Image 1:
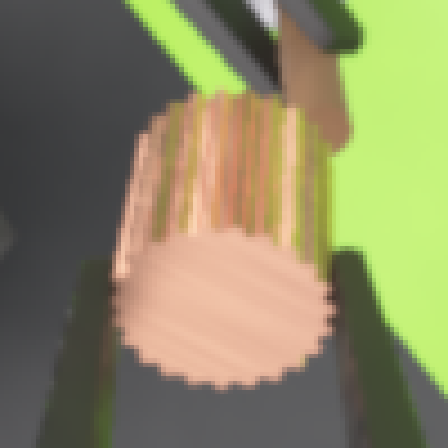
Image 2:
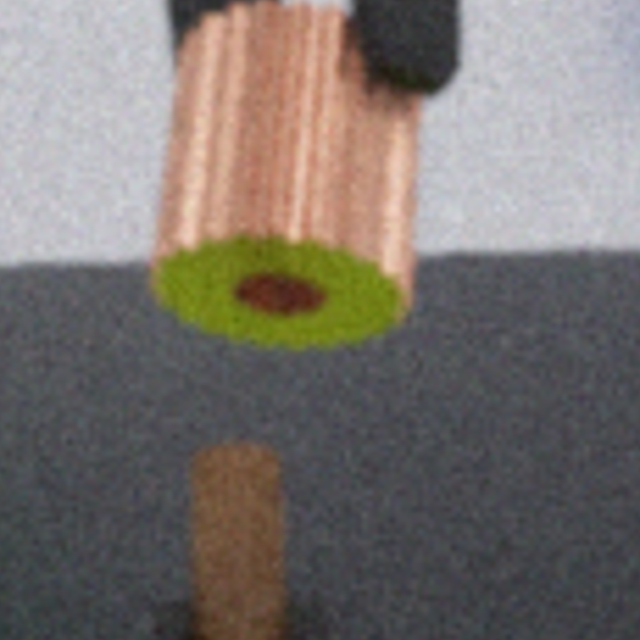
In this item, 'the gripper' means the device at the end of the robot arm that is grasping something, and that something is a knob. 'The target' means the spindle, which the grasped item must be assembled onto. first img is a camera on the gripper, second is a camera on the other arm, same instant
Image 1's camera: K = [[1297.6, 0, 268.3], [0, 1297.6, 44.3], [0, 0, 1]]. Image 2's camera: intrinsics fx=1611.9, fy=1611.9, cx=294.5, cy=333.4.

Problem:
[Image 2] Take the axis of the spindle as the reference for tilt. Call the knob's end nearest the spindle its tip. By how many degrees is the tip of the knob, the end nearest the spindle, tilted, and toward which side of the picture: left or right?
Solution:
7° to the left
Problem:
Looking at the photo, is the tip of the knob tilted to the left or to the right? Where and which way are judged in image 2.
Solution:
To the left.
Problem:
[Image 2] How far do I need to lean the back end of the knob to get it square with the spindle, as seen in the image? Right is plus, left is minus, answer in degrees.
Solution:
-7°
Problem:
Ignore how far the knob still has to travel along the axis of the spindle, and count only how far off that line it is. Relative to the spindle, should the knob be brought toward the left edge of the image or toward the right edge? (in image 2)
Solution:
It should be brought toward the left edge.
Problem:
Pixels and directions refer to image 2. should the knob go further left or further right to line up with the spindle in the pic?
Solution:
further left
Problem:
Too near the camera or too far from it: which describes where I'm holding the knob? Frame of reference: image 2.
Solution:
Too near the camera.
